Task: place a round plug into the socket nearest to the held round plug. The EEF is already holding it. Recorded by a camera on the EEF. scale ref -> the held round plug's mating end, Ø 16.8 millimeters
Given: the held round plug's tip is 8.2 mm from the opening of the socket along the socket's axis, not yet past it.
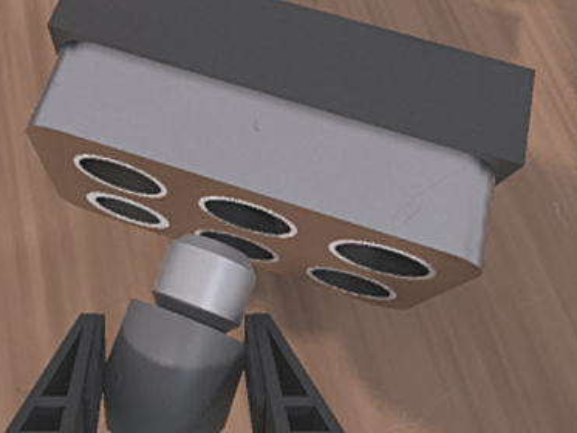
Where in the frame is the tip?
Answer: [217, 246]
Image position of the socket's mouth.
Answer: [247, 217]
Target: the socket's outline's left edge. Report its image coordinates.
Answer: [203, 203]
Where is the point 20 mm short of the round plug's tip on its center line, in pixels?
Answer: [177, 357]
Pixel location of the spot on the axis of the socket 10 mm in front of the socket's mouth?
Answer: [232, 267]
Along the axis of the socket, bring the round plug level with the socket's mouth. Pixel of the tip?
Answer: [229, 204]
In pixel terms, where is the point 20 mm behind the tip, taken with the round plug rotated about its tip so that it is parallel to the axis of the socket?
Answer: [183, 359]
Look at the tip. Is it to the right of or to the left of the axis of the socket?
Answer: left
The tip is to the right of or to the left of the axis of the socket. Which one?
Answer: left
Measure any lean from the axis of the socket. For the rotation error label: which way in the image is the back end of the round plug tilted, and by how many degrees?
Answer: Left, 3°
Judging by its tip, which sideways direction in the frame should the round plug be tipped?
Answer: Left
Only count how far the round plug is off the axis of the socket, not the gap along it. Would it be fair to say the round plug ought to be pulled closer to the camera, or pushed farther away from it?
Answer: pushed
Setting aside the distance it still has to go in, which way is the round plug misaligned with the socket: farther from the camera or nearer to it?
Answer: Nearer
